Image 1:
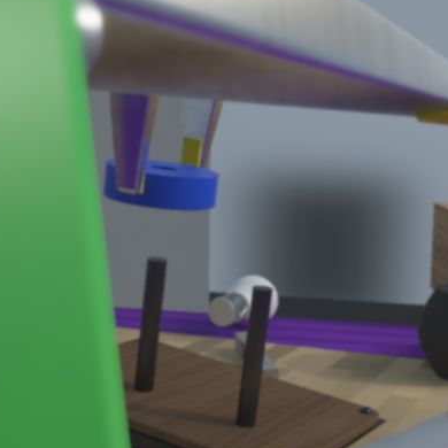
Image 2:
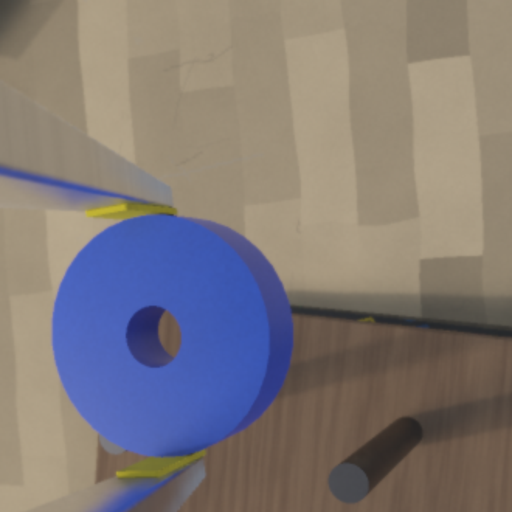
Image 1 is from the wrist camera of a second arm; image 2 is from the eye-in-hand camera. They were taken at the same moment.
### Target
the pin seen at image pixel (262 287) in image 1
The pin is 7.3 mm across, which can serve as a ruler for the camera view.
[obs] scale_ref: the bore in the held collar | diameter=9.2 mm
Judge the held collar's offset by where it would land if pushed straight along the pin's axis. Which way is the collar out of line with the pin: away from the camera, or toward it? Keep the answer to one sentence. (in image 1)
It is out of line toward the camera.
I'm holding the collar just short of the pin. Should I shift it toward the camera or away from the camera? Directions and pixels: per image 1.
I should shift it away from the camera.
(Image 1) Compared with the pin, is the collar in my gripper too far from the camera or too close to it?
It's too close to the camera.
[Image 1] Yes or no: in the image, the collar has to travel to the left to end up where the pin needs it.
No
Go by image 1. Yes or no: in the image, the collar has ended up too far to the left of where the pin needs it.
Yes
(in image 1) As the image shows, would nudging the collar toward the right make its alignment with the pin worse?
No
